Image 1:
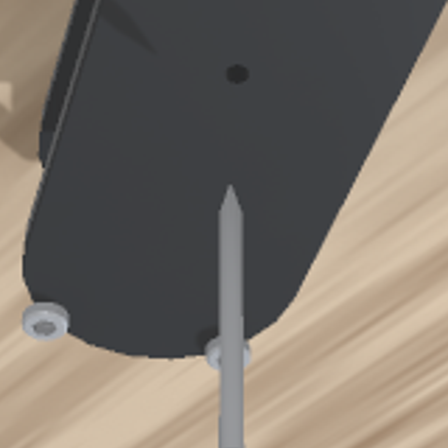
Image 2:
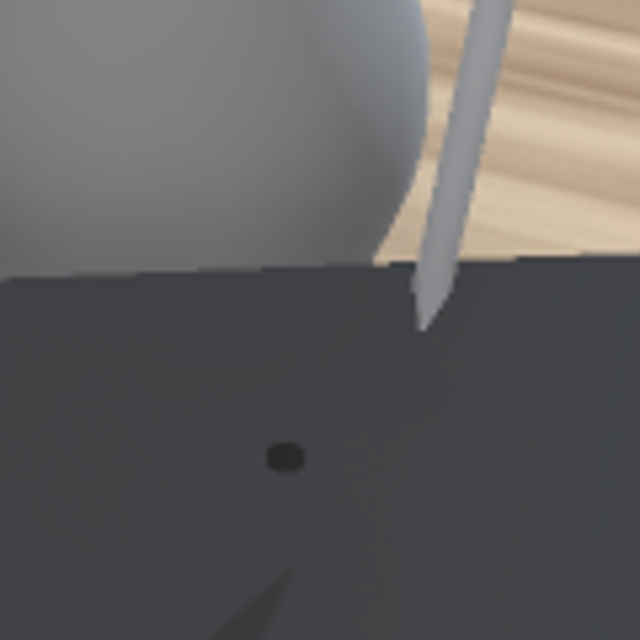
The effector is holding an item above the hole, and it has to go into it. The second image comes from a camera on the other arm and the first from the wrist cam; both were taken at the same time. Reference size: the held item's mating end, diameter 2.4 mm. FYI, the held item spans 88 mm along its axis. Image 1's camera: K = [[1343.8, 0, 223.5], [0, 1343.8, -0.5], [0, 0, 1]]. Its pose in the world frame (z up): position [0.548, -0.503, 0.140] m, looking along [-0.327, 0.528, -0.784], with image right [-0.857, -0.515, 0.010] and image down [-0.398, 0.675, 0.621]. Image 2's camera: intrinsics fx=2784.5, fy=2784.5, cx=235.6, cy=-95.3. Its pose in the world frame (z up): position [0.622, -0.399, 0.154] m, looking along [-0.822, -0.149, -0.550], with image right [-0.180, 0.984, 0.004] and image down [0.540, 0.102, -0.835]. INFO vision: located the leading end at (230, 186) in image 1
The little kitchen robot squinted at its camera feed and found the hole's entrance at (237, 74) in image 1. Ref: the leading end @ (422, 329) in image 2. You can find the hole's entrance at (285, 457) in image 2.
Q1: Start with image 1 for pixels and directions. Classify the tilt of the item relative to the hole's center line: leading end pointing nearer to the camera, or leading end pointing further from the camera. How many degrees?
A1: 8° nearer
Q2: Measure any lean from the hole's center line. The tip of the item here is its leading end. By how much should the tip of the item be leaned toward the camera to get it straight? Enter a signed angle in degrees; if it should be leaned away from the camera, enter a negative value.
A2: -8°
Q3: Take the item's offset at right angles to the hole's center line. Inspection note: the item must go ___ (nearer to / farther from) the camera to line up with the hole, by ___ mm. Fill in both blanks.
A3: Nearer to, 9 mm
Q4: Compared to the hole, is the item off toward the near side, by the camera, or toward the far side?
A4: Toward the far side, 9 mm.
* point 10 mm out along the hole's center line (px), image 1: (238, 136)
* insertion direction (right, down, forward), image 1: [-0.01, -0.62, 0.78]
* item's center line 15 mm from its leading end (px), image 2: (464, 138)
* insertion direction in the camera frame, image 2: [0.00, 0.84, 0.55]
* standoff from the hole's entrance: 9 mm
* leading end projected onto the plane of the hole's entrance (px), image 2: (416, 432)
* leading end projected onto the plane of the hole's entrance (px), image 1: (229, 130)
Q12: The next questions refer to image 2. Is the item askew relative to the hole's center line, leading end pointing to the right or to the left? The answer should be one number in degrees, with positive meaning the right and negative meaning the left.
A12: -7
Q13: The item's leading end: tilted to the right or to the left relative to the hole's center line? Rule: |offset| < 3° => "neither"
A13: left
